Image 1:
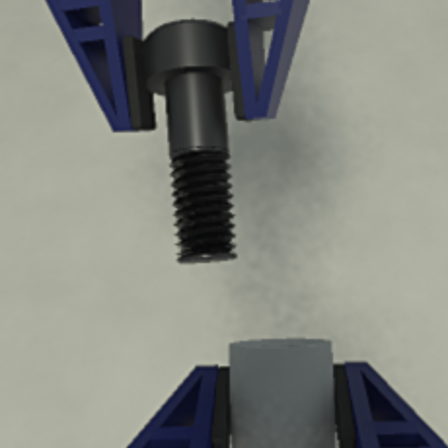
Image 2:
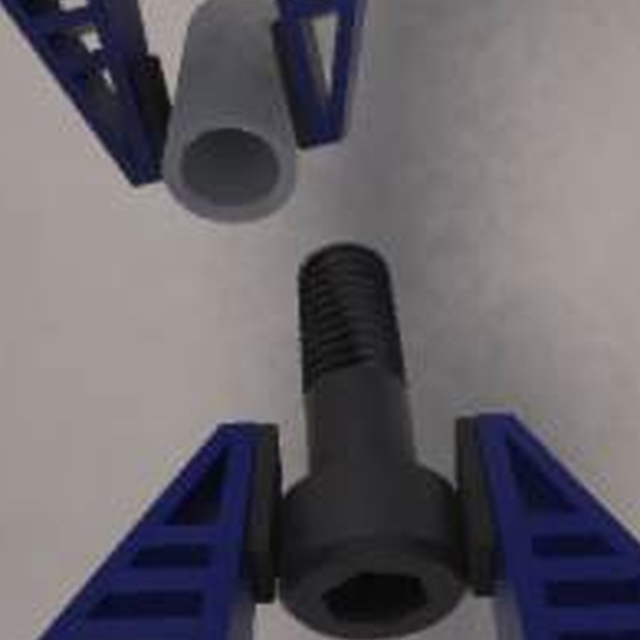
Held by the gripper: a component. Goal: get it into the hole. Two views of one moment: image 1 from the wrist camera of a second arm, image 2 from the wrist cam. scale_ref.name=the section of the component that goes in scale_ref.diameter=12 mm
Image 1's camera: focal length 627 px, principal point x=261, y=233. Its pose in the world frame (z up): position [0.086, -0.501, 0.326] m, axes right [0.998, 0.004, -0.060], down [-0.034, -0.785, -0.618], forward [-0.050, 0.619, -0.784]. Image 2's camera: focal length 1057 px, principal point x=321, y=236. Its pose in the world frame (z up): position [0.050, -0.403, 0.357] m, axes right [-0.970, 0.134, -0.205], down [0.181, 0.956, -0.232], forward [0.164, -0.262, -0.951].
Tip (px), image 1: x=207, y=260
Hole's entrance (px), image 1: x=280, y=342
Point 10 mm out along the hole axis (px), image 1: x=278, y=284
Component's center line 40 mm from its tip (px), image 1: x=192, y=56
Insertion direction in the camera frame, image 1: [0.03, 1.00, -0.09]
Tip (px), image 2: x=343, y=274
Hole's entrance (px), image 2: x=229, y=173
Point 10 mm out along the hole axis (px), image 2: x=224, y=223
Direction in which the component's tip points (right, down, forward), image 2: [-0.06, -0.67, 0.74]
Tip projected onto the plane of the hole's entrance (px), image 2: x=341, y=197
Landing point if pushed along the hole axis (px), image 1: x=209, y=340
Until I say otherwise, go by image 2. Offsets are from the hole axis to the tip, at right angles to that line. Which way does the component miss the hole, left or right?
right
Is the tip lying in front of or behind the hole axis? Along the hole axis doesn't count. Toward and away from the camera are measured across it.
Behind
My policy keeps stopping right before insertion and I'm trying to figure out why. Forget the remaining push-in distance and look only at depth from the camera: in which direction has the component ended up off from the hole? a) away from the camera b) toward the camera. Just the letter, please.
a
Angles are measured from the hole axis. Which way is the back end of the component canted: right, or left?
It's canted right.
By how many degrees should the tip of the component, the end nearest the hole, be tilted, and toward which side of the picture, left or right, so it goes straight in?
3° to the right
